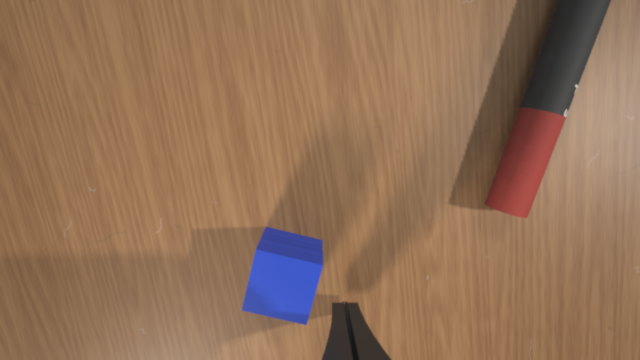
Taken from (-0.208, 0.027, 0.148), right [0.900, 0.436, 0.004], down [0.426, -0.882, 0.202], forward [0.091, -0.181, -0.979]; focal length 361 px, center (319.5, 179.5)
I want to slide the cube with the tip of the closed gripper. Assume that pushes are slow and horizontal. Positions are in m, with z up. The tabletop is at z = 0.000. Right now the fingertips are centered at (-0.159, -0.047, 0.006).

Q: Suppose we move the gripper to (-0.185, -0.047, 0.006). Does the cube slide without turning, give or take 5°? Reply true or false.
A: false

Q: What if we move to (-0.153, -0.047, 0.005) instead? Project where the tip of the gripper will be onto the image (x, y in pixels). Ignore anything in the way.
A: (356, 315)

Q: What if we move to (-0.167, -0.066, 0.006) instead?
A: (310, 338)
